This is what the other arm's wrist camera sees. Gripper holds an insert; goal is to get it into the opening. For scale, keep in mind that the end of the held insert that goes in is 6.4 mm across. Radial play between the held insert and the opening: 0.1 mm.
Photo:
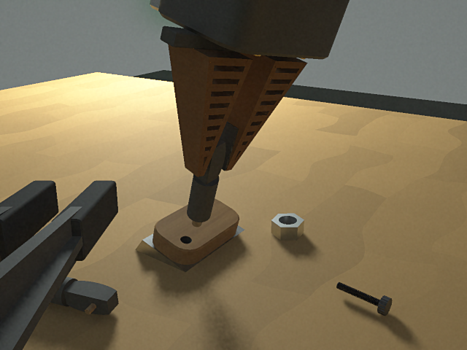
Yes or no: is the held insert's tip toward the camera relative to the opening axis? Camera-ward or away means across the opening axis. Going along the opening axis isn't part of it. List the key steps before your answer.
Leading end at (196, 223), opening at (186, 239)
Gap along the axis ≈ 6.1 mm
Pushed straight in, it lands at (195, 230)
Its miss has a component of 10.6 px away from the camera
Scale that way ≈ 1.05 px/mm
Offset = 10.6 / 1.05 = 10.1 mm
Answer: no
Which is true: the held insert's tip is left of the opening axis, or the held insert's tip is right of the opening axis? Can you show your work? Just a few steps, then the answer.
Leading end at (196, 223), opening at (186, 239)
Gap along the axis ≈ 6.1 mm
Pushed straight in, it lands at (195, 230)
Its miss has a component of 7.1 px right
Scale that way ≈ 1.61 px/mm
Offset = 7.1 / 1.61 = 4.4 mm
Answer: right
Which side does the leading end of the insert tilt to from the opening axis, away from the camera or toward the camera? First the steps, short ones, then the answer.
Leading end at (196, 223)
50 mm back along its center line: (208, 164)
If it were straight, that would be at (210, 155)
The difference has a component of 8.3 px toward the camera
At about 0.91 px/mm, that's 8.3 / 0.91 = 9.1 mm
Its tail end leans asin(9.1 / 50) = 10° that way, so its leading end points away from the camera
Answer: away
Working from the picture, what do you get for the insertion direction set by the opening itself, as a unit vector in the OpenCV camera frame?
[-0.20, 0.83, 0.52]
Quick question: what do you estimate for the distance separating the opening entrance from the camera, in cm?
27.7 cm
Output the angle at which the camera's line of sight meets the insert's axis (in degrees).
41 deg
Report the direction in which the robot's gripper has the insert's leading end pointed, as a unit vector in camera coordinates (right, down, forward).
[-0.19, 0.72, 0.67]
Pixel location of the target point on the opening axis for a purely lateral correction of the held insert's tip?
(187, 232)
